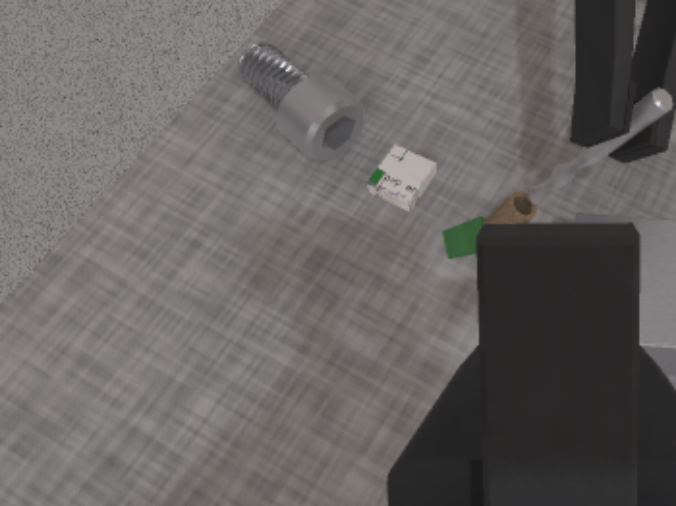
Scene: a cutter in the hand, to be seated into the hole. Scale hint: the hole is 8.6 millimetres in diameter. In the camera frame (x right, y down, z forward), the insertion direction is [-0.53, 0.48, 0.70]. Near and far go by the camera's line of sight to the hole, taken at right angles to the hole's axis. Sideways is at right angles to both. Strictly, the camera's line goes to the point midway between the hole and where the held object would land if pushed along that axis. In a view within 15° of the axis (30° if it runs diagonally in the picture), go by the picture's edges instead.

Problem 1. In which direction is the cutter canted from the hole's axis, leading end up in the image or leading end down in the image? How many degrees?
5° up

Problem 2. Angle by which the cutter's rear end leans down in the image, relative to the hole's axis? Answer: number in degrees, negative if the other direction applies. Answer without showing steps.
5

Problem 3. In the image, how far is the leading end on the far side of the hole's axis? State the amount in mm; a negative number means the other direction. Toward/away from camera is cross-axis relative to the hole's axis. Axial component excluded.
-0.4

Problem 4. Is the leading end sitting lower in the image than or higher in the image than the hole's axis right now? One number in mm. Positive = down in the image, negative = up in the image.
0.1

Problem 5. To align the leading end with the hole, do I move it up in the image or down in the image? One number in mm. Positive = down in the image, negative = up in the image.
-0.1

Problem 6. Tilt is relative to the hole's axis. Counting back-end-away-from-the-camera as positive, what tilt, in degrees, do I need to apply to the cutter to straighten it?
8 degrees

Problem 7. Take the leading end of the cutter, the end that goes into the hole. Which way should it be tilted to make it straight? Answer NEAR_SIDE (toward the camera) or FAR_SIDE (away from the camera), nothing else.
NEAR_SIDE

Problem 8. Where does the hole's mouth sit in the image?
(523, 205)

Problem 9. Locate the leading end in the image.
(532, 196)

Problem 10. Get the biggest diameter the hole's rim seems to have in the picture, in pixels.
22

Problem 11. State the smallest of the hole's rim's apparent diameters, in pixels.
15

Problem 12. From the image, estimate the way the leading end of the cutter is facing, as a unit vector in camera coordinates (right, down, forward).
[-0.51, 0.35, 0.78]

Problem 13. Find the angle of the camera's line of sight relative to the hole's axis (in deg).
47

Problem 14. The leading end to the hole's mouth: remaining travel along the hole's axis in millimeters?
7.1 mm

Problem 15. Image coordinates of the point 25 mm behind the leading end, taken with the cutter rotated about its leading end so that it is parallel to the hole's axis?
(570, 159)

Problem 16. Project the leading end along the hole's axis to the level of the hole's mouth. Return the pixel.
(522, 206)

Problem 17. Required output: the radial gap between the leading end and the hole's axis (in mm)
0.5
